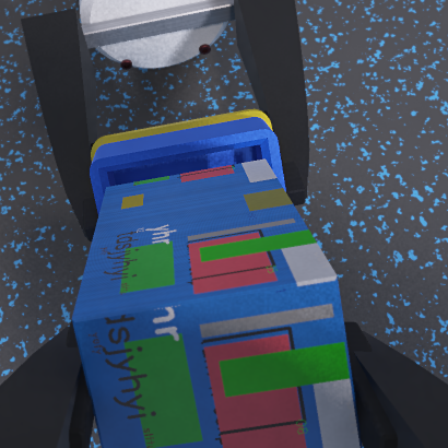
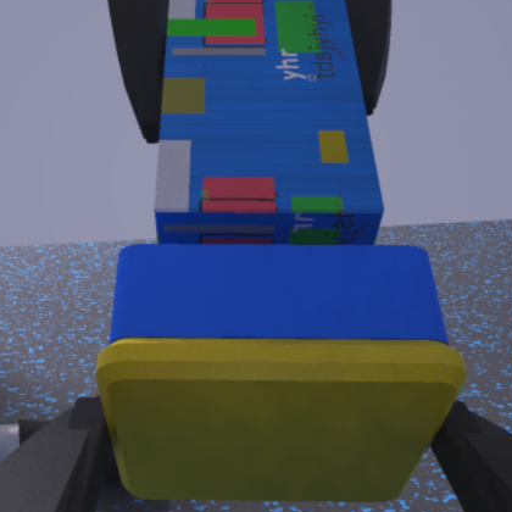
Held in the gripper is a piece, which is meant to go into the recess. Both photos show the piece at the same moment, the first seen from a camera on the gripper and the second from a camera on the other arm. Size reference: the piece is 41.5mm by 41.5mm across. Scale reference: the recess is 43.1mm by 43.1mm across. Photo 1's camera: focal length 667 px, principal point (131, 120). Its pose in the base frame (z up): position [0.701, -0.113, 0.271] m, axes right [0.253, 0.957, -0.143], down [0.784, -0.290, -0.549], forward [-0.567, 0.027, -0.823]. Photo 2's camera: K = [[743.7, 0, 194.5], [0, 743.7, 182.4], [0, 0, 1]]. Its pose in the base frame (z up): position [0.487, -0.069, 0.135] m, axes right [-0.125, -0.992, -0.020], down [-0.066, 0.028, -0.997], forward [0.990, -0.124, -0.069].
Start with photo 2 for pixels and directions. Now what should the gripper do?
It's lined up and straight, so slide it straight in.
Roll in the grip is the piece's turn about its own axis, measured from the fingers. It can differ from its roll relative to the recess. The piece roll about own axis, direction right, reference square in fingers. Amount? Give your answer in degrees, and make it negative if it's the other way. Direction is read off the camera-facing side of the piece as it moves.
+11
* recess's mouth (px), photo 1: (196, 233)
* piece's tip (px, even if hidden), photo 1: (198, 247)
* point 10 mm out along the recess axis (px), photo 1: (199, 247)
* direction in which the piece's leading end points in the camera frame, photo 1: [0.04, -0.20, 0.98]
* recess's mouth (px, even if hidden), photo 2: (265, 326)
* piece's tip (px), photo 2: (262, 276)
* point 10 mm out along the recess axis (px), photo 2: (262, 282)
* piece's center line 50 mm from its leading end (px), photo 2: (254, 106)
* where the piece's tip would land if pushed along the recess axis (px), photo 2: (265, 324)
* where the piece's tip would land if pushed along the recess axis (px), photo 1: (196, 231)
